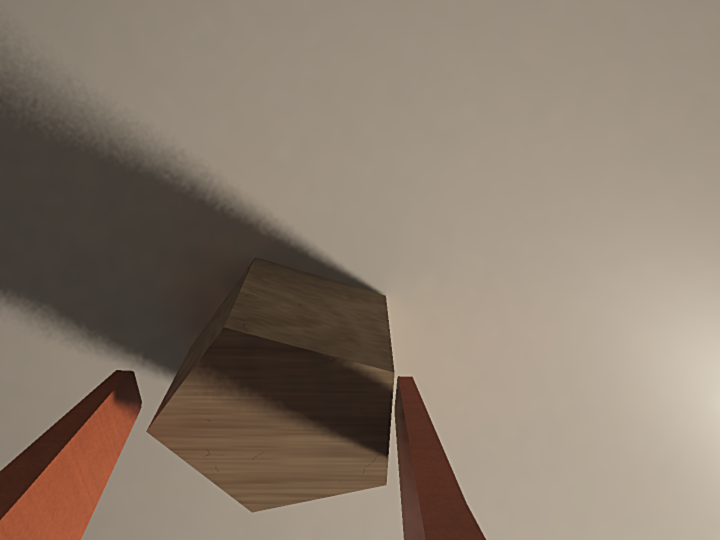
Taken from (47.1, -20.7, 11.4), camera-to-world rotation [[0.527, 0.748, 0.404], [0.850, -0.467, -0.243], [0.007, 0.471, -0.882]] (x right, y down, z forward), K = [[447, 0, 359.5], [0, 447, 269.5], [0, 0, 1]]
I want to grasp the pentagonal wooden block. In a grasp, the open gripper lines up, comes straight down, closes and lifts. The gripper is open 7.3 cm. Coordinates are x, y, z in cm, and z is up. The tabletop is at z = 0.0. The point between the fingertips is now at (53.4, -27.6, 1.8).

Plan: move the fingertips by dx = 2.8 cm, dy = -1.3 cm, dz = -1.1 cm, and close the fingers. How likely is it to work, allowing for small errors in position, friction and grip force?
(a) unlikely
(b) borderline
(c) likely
b
